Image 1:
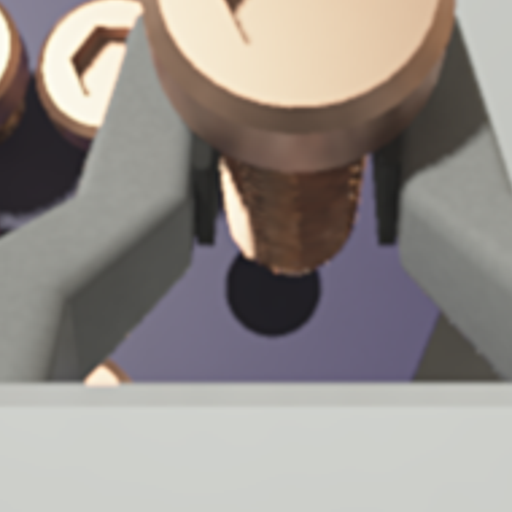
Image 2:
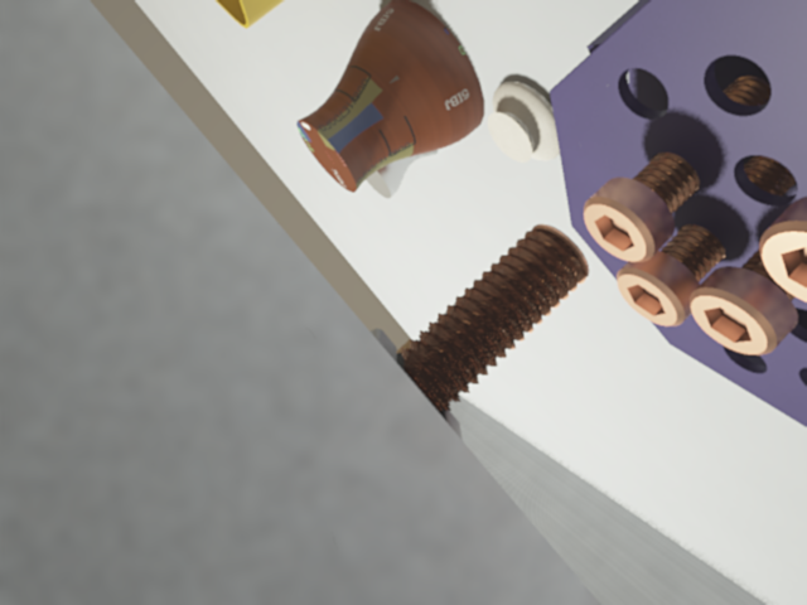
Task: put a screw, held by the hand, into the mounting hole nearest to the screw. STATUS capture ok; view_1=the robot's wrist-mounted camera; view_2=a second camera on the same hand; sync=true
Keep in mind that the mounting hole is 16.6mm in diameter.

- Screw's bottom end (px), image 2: [561, 251]
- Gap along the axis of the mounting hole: 62.8 mm

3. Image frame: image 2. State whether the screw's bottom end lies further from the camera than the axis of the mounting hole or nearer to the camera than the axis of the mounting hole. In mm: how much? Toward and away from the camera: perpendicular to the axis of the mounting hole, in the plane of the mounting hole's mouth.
5.2 mm nearer

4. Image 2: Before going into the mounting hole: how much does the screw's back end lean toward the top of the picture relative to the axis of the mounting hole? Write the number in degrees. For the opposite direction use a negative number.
0.4
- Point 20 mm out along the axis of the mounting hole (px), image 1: [271, 258]
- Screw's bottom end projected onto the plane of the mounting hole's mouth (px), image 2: [747, 71]
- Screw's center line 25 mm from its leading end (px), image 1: [294, 144]
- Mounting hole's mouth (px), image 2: [736, 86]
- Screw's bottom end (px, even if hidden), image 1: [293, 210]
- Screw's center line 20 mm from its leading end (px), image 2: [493, 314]
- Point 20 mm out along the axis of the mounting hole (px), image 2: [682, 138]
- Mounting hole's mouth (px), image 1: [273, 286]
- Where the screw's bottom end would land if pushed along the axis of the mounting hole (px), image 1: [292, 311]
